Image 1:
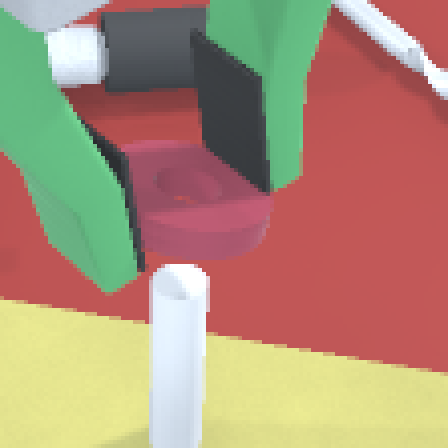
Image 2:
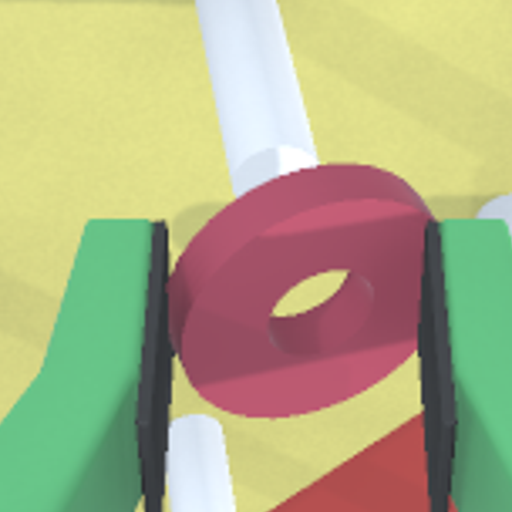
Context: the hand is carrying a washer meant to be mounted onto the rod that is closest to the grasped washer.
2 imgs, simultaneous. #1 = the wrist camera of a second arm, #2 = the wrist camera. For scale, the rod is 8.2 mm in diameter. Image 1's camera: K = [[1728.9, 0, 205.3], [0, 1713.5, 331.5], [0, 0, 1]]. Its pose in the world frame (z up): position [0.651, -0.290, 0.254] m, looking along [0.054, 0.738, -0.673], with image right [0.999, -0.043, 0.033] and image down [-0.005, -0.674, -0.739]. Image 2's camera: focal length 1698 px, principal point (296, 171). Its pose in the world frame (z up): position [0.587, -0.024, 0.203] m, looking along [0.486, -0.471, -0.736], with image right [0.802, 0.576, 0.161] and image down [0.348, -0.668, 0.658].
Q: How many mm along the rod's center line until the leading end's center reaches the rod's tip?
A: 12.5 mm
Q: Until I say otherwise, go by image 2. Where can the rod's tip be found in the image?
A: (277, 181)
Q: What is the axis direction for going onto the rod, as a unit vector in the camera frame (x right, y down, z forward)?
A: [-0.16, -0.66, 0.74]
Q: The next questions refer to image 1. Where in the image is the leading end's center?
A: (180, 213)
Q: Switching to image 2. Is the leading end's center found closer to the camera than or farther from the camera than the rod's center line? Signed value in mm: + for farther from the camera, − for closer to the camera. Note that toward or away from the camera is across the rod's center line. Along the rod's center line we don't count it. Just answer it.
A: -0.3
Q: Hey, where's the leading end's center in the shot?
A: (299, 274)
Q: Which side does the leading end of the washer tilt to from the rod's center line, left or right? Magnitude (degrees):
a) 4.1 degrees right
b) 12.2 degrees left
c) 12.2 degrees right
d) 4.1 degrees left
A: b
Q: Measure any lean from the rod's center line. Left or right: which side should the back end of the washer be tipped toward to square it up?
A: Left
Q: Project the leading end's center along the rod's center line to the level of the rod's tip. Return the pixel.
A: (277, 178)
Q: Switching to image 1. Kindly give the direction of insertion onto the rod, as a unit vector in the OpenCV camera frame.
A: [-0.03, 0.74, 0.67]
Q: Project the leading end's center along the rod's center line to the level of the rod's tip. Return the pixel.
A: (178, 279)
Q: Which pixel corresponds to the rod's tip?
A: (180, 281)
